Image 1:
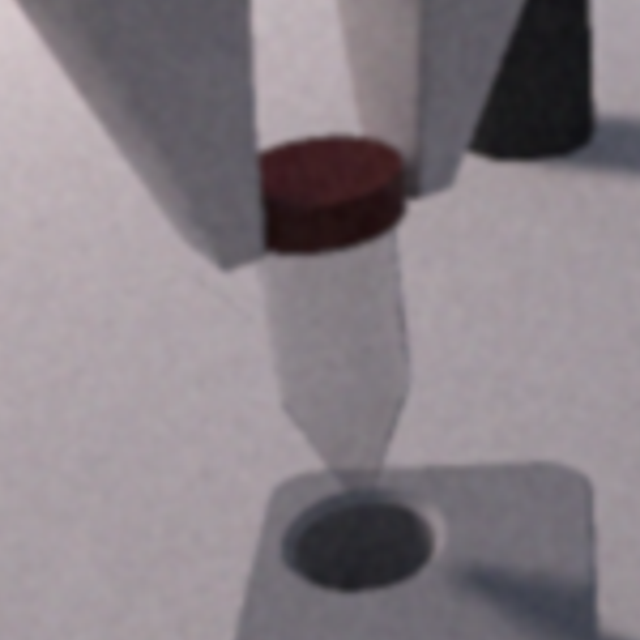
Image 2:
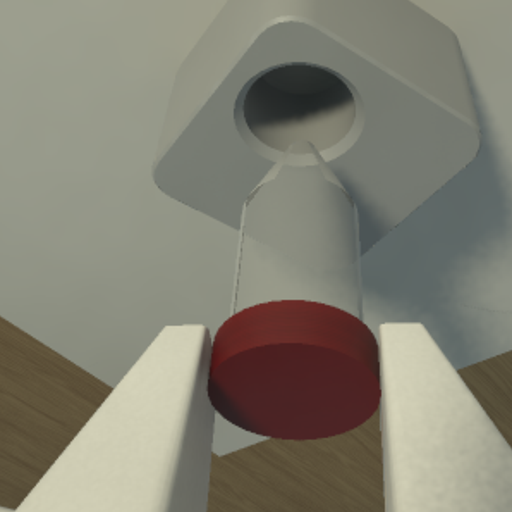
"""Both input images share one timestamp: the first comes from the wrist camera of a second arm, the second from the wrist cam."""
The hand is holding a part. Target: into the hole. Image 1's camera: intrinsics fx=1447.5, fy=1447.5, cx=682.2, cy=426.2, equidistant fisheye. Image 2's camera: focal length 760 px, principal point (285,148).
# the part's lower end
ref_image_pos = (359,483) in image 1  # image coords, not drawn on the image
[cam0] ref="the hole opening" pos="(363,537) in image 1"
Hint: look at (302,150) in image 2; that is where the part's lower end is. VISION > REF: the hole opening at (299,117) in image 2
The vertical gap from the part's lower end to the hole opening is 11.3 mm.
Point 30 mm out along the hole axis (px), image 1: (340,393)
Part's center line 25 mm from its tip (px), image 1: (340,358)
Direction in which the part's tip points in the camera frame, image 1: [0.00, 0.83, 0.56]
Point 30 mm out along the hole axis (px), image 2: (295,212)
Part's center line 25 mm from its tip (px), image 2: (299,236)
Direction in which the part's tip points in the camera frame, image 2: [0.04, -0.65, 0.76]
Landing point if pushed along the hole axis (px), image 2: (303,117)
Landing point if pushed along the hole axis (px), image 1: (367,535)
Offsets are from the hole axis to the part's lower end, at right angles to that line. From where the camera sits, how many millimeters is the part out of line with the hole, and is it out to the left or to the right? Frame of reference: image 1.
1 mm, to the right
